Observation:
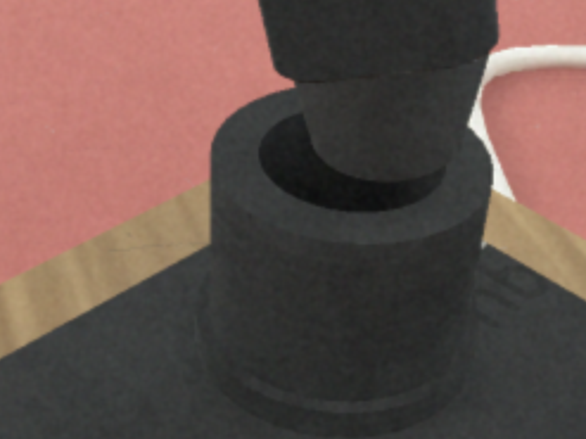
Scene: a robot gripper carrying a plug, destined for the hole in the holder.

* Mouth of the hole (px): (352, 156)
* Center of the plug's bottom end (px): (387, 132)
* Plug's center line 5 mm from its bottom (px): (387, 99)
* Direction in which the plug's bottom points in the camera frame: [0.03, 0.74, 0.67]
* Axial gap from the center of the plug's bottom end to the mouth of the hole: 7.4 mm
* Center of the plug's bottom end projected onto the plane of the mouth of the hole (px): (381, 181)
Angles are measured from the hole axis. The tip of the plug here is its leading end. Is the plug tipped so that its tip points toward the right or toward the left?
Its tip points toward the right.
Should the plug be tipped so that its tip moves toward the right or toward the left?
Its tip should move toward the left.
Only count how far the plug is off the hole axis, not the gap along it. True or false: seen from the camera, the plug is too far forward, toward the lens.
True
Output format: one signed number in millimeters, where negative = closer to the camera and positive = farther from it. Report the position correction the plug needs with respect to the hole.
5.1
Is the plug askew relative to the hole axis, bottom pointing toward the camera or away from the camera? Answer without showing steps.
Away
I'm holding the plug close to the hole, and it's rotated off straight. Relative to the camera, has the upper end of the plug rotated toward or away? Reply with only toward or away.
toward
